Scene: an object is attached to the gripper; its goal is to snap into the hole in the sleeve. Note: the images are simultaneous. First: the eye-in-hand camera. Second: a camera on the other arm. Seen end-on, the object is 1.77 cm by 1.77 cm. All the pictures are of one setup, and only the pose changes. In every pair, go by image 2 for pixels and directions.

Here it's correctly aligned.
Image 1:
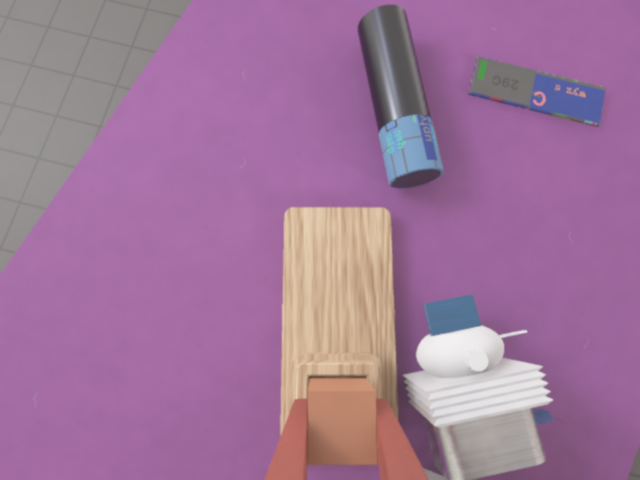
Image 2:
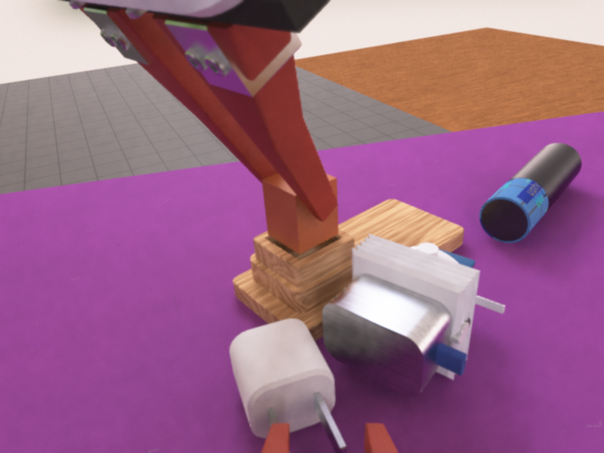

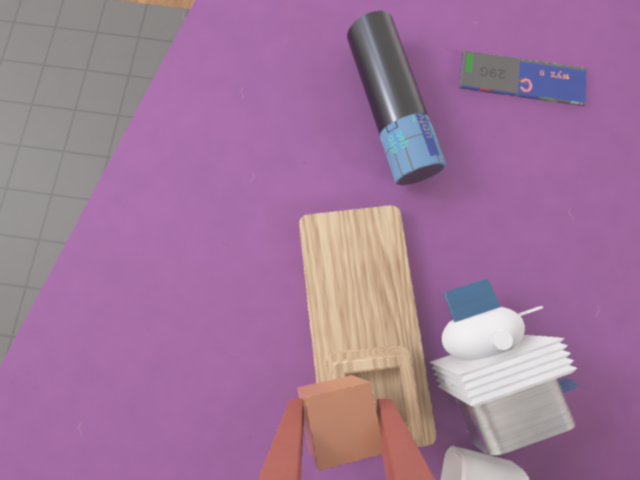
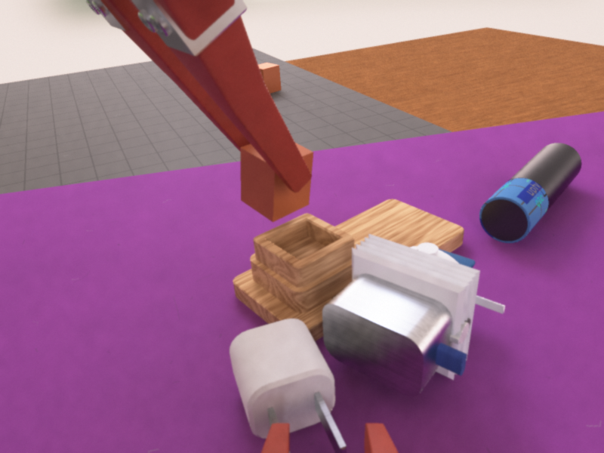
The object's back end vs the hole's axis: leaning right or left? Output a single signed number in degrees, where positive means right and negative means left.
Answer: 7

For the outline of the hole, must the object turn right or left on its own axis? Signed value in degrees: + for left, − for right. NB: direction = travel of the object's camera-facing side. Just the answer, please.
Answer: 4

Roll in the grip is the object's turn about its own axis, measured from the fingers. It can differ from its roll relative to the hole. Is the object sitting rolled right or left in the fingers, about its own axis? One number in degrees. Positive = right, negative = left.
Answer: 11
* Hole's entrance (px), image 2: (303, 237)
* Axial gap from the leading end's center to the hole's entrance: 8 mm

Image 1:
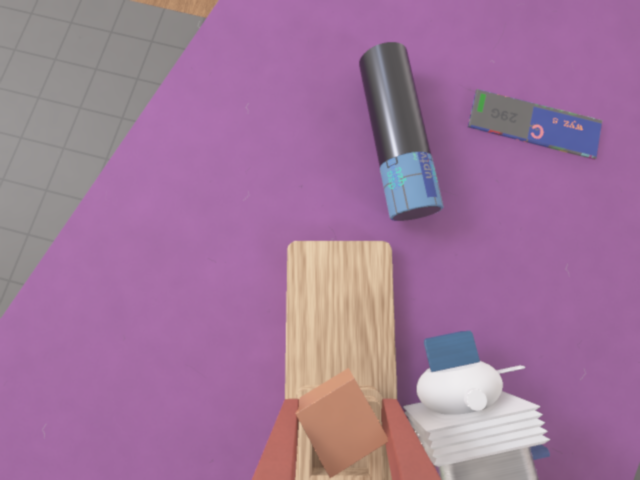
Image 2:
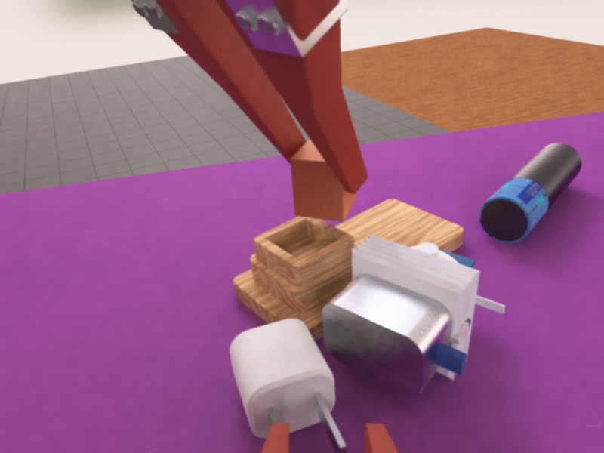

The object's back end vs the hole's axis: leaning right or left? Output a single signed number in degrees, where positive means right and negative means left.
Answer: 0

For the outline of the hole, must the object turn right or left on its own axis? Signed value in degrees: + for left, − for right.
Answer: 30

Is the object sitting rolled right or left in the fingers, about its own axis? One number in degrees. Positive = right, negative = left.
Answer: 30
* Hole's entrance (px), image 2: (303, 237)
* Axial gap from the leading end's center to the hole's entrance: 7 mm
